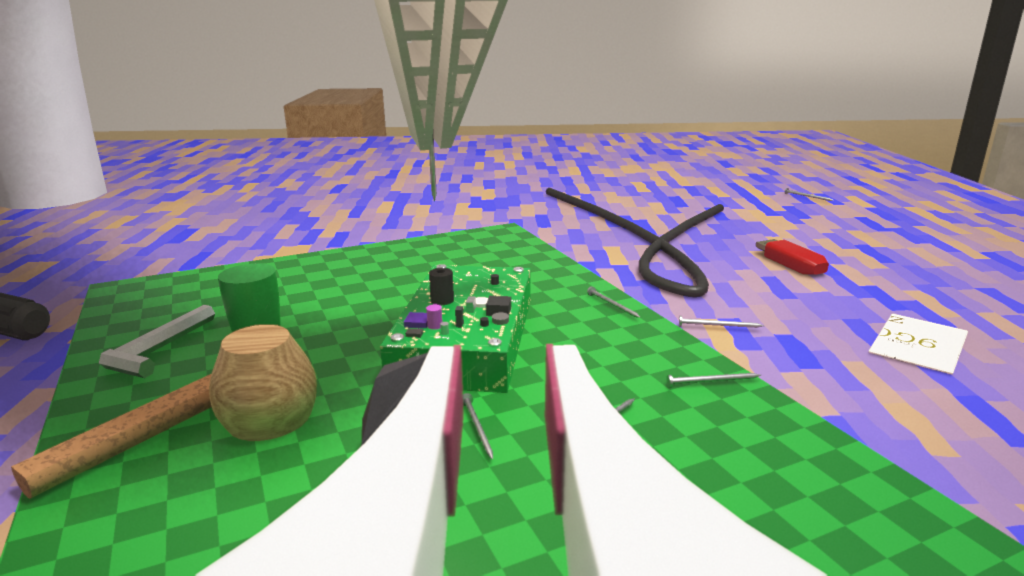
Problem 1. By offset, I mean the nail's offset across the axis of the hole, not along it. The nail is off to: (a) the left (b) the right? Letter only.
a
